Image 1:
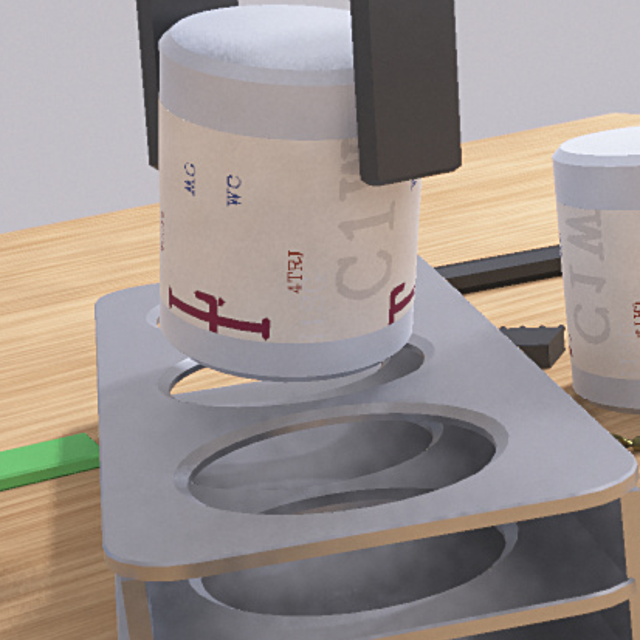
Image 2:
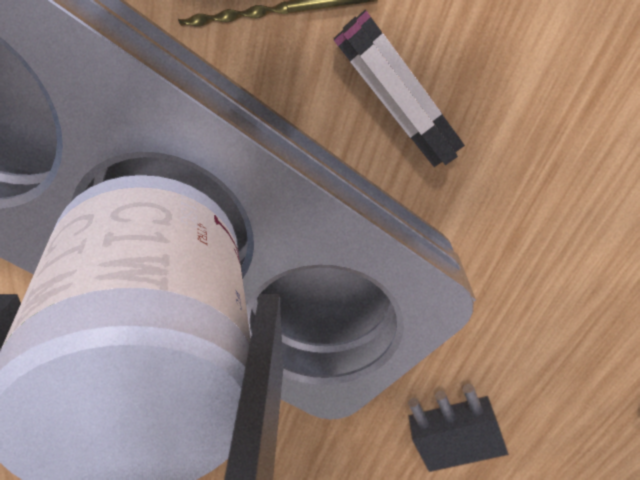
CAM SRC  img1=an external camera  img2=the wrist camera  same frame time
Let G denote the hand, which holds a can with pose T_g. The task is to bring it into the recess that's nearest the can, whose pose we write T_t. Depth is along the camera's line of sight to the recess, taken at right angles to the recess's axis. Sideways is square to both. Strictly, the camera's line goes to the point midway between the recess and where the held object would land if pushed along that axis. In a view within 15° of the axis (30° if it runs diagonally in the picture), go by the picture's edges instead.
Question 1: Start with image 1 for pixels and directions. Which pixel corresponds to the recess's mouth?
(296, 364)
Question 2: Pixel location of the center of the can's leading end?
(286, 330)
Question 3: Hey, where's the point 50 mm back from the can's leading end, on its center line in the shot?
(294, 69)
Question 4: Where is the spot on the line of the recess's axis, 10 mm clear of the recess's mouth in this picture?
(290, 312)
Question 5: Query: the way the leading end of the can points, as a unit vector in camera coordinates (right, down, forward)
[-0.07, 0.92, 0.38]
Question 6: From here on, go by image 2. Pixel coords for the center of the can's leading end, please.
(150, 249)
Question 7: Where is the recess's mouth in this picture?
(163, 237)
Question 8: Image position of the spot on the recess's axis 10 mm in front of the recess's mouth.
(151, 257)
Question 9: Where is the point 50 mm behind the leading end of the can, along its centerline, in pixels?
(131, 402)
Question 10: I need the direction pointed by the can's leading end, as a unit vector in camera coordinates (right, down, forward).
[-0.22, -0.55, 0.81]
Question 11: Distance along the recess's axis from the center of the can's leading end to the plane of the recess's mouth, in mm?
6.3 mm
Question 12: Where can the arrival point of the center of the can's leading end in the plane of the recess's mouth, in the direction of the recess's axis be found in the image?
(157, 237)
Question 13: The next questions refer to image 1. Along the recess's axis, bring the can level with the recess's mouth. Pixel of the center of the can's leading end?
(291, 363)
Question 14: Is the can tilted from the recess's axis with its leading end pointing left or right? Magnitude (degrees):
Left, 8°
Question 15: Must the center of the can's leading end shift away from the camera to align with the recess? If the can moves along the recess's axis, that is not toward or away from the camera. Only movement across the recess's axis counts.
No
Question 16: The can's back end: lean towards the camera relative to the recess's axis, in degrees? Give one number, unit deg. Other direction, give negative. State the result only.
12
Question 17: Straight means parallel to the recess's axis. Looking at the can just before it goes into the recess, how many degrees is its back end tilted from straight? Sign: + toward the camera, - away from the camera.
+12°
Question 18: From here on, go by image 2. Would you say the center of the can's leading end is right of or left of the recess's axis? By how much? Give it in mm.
Left, 1.3 mm
